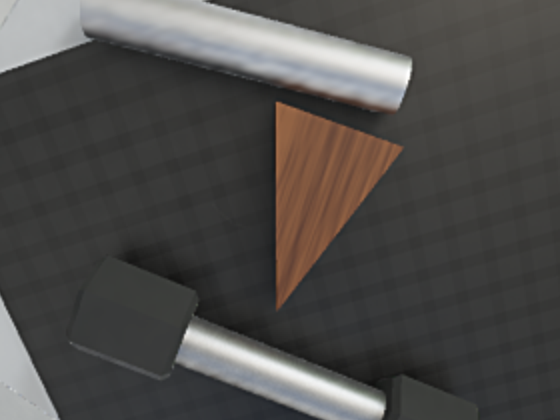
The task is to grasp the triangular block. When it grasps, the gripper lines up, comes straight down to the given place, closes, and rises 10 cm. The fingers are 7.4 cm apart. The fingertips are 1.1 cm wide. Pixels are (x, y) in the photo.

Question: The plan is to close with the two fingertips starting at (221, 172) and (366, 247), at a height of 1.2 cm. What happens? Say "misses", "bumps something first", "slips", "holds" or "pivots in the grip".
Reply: holds
